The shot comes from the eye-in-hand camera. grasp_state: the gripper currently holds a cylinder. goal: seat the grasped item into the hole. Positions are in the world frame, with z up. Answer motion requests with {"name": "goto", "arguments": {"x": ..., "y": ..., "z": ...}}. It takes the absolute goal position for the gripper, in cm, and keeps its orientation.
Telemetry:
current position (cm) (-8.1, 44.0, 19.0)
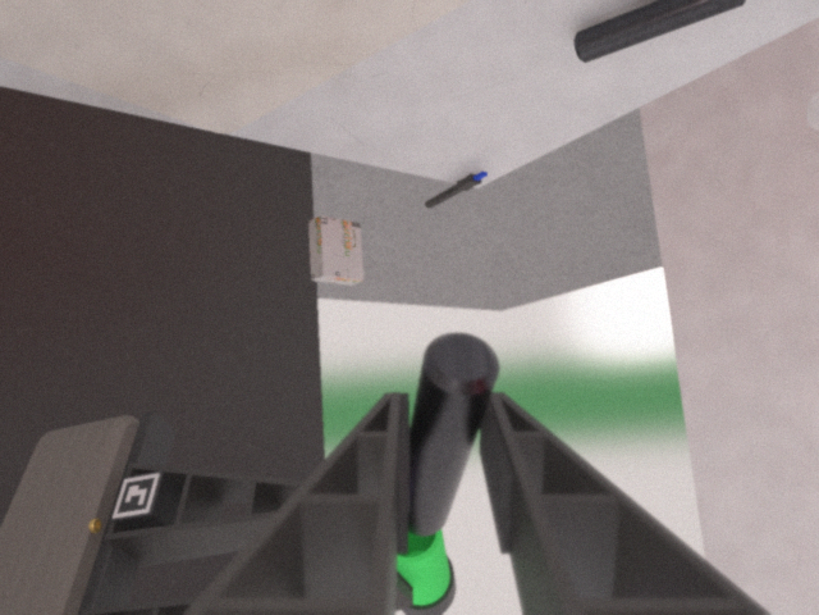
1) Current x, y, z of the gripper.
(-8.1, 44.0, 19.0)
